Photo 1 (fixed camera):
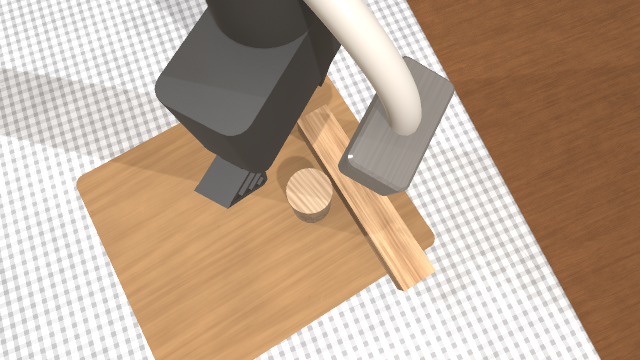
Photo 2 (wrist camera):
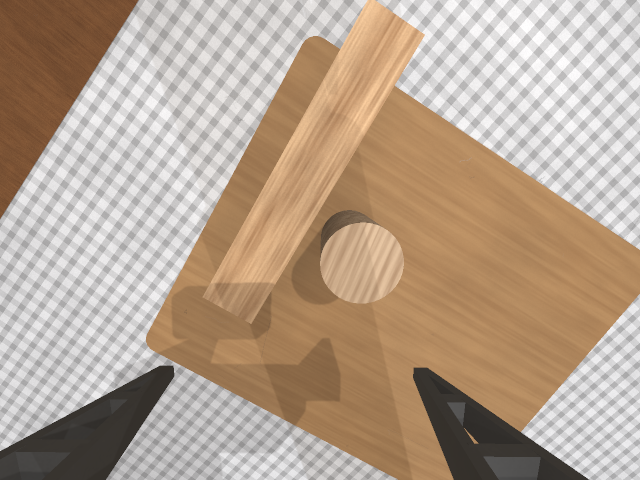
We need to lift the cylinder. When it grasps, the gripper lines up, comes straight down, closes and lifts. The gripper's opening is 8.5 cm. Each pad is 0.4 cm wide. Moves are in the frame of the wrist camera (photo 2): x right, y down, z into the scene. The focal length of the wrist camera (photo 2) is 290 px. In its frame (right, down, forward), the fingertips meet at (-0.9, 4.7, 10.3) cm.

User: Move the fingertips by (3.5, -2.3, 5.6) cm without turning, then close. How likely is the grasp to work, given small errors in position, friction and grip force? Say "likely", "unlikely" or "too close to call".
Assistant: too close to call

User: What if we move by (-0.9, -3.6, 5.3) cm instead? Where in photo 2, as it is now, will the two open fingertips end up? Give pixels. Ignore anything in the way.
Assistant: (207, 260) and (364, 260)

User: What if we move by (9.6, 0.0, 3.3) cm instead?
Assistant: (413, 338) and (595, 340)
